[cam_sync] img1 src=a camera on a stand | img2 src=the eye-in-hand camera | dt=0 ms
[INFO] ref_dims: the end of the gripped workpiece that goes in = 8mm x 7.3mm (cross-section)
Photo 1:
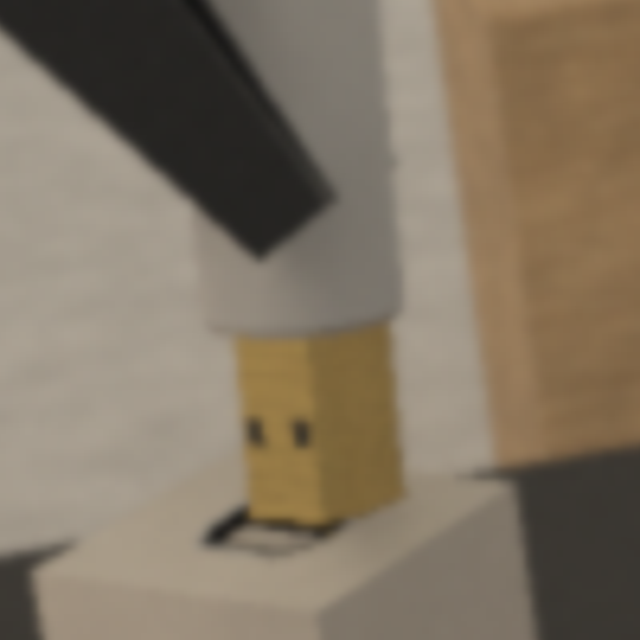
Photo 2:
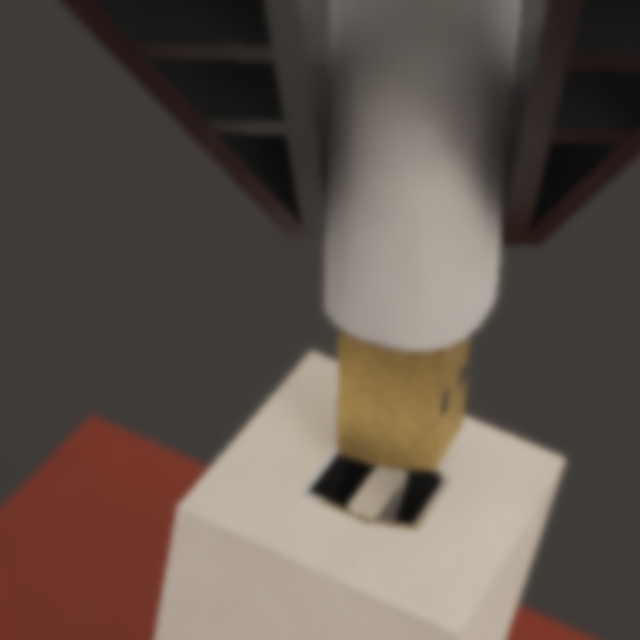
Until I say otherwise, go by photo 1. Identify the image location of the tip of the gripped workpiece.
(320, 510)

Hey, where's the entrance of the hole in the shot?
(274, 527)

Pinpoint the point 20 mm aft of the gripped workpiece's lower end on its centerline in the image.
(293, 194)

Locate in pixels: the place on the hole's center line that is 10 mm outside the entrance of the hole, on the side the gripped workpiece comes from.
(251, 378)

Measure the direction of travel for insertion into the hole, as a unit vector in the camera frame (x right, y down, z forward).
[0.14, 0.94, 0.31]

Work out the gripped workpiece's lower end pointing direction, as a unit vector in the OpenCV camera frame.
[0.09, 0.98, 0.17]

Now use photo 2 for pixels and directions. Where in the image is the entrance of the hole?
(379, 481)

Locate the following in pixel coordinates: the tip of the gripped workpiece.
(402, 438)

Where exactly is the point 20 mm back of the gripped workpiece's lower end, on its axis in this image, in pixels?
(415, 204)

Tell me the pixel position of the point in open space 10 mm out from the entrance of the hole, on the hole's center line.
(407, 374)

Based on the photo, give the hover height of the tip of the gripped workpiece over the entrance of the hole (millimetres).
2

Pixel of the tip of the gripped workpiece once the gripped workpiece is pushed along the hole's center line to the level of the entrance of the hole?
(398, 453)

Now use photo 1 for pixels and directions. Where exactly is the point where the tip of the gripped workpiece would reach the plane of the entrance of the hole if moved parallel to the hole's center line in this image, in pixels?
(323, 532)

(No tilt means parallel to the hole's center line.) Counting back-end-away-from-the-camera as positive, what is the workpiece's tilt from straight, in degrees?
8 degrees

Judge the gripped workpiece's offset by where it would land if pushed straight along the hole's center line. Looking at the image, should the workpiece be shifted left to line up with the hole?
Yes

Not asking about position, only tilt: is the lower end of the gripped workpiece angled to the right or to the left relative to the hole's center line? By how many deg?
4 deg left

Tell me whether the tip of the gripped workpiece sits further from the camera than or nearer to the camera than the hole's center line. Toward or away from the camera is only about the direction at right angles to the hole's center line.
Nearer

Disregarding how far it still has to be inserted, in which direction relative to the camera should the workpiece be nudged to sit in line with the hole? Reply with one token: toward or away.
away
